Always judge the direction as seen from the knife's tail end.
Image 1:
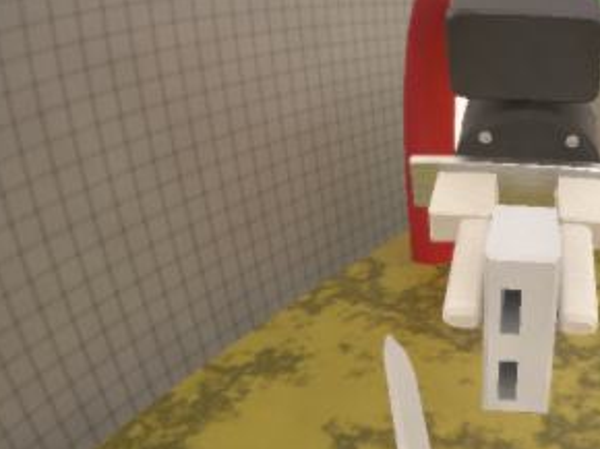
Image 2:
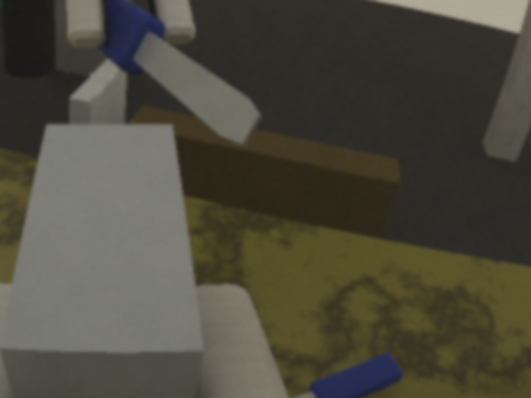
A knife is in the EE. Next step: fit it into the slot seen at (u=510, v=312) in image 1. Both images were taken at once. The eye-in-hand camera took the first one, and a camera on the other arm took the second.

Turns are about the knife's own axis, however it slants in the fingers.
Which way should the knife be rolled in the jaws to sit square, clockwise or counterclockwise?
Clockwise
